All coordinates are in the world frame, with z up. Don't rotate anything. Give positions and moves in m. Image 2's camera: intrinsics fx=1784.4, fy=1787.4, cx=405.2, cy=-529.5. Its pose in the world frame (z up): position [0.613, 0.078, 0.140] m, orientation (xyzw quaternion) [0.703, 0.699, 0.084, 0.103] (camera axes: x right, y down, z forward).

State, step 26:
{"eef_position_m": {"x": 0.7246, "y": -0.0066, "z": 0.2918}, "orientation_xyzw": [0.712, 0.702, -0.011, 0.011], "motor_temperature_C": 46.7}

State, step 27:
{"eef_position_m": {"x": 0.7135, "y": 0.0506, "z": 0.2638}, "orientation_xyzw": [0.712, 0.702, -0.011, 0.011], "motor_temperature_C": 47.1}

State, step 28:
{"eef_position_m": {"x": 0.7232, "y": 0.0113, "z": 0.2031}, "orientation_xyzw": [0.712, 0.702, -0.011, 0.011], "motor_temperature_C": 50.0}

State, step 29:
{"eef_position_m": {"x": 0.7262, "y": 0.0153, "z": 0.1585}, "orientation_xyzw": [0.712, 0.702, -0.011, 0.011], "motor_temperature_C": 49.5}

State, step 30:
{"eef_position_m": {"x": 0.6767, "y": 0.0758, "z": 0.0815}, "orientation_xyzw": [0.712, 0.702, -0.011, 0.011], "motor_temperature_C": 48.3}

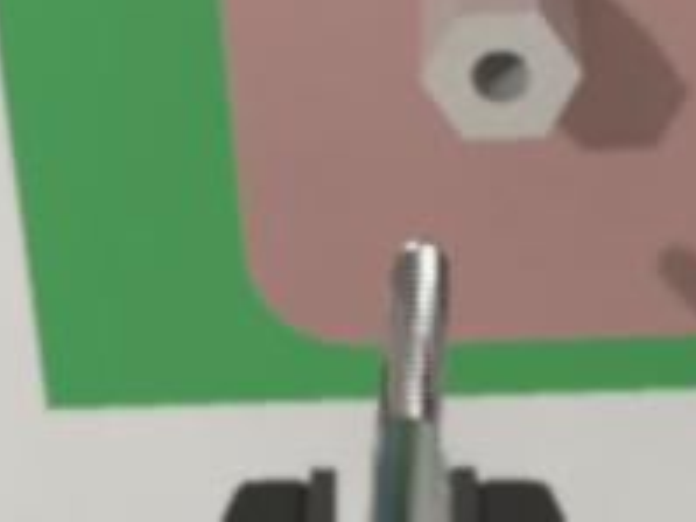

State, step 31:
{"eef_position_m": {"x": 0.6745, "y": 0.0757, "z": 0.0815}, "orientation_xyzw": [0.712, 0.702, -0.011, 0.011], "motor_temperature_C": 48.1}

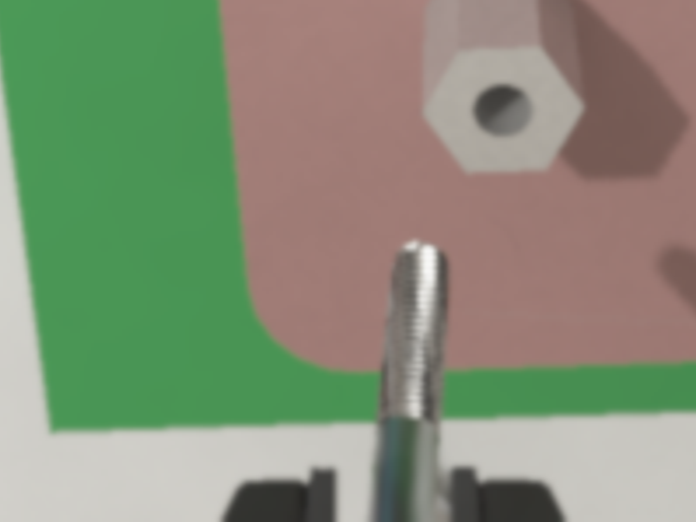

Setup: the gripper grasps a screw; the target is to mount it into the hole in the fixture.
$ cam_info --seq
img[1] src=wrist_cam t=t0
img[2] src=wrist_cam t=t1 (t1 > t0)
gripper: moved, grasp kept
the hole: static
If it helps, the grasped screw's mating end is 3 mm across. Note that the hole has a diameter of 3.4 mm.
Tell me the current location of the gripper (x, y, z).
{"x": 0.6745, "y": 0.0757, "z": 0.0815}
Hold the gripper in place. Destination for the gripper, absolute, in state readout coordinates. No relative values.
{"x": 0.6745, "y": 0.0757, "z": 0.0815}
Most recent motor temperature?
48.1 C
